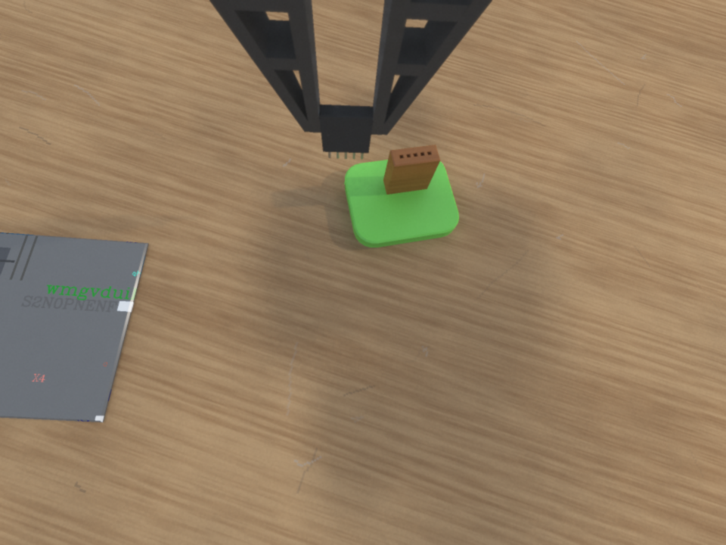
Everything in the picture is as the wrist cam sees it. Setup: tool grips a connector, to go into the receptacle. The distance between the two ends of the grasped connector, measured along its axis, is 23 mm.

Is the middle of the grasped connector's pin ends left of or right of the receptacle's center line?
left

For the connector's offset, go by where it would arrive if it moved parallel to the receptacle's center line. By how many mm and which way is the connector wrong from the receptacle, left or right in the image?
22.6 mm left

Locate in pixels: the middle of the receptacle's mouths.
(415, 154)

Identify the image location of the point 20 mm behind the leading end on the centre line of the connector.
(346, 117)

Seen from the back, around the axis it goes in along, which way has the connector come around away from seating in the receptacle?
Clockwise

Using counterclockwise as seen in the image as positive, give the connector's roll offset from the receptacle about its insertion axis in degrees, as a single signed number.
-11

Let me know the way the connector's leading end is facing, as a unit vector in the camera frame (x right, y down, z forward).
[-0.06, 0.20, 0.98]

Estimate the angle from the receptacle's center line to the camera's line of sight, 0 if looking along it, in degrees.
38°

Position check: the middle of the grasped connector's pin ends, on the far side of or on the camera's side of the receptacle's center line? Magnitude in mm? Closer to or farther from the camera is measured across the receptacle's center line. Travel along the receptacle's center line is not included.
camera's side, 12.7 mm

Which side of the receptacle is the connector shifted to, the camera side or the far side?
The camera side, 12.7 mm.

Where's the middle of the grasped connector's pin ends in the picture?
(345, 157)

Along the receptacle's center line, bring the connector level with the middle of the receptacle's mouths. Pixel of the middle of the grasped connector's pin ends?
(345, 172)

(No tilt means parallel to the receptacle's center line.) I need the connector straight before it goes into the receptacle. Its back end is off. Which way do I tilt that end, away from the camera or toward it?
Away from the camera.

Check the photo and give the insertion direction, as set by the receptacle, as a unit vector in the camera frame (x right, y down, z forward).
[-0.07, 0.30, 0.95]

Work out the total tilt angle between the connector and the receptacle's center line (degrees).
6°
